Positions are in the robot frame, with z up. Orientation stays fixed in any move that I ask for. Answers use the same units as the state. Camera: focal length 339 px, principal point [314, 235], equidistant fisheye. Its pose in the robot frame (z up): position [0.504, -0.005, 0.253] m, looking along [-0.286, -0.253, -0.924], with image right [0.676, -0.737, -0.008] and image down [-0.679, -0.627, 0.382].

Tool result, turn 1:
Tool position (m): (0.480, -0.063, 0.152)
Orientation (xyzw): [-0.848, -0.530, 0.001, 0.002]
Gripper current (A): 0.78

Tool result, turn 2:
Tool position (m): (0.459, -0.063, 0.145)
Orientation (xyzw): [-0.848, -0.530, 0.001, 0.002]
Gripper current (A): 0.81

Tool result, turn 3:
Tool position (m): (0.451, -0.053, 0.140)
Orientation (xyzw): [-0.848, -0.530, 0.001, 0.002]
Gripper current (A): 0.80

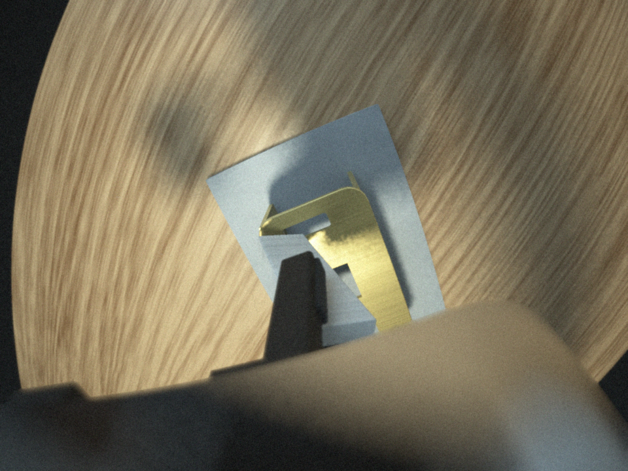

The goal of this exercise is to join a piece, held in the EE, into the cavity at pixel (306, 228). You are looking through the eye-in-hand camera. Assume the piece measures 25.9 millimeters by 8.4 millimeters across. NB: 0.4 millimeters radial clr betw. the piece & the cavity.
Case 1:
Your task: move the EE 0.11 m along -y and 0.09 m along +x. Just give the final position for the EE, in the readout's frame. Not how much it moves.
(0.541, -0.163, 0.140)
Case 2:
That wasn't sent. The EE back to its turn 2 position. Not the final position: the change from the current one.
(0.008, -0.010, 0.005)
